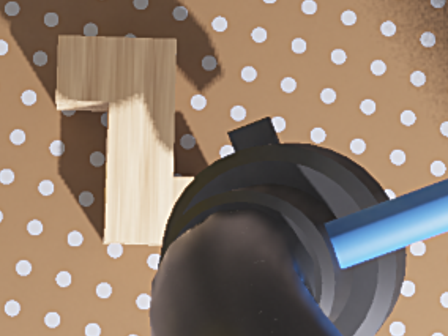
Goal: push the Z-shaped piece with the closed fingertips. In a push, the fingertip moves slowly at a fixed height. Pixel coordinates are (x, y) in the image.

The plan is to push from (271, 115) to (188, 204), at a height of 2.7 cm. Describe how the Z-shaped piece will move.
It slides, and turns clockwise by about 25° (seen from above).
